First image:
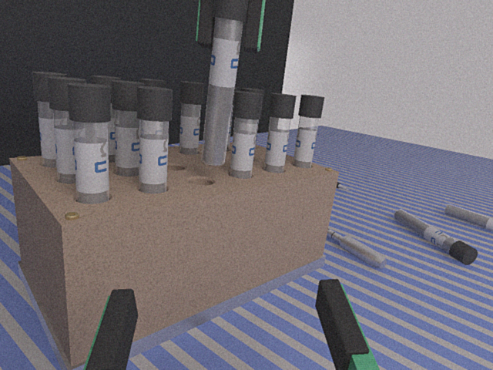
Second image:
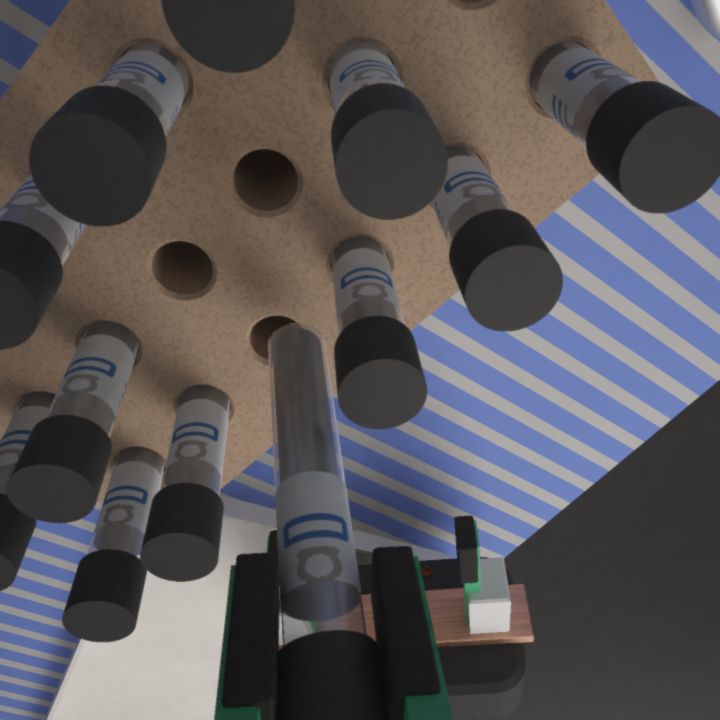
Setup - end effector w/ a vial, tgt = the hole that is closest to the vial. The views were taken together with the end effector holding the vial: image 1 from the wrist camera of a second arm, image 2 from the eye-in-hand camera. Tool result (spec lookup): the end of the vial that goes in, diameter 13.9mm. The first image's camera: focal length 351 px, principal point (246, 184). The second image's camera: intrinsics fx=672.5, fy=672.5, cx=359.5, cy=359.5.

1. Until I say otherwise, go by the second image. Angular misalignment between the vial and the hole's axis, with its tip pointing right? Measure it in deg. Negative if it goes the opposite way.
-3

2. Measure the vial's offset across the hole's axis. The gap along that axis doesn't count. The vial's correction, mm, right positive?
-4.8 mm

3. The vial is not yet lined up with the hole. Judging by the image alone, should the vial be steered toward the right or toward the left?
Toward the left

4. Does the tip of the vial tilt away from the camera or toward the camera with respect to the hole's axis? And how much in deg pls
Toward, 7°

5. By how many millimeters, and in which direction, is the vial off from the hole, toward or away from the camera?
6.6 mm toward the camera

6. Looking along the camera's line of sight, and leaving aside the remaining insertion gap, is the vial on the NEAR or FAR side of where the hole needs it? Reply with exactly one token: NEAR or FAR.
NEAR

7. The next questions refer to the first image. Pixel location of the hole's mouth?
(201, 180)

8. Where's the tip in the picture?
(212, 162)

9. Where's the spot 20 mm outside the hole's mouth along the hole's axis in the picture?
(203, 147)

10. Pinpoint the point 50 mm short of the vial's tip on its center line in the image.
(222, 75)

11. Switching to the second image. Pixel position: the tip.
(296, 342)

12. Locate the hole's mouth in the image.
(277, 341)

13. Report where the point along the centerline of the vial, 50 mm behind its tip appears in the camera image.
(312, 513)

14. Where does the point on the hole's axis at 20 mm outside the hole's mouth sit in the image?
(275, 388)

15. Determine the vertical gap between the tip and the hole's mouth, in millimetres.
10.1 mm

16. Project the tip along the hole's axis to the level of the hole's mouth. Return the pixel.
(296, 320)

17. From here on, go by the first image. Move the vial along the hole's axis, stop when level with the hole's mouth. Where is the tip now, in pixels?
(211, 178)

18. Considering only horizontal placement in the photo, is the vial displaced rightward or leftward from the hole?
It's displaced rightward.

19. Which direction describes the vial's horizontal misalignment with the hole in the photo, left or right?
Right
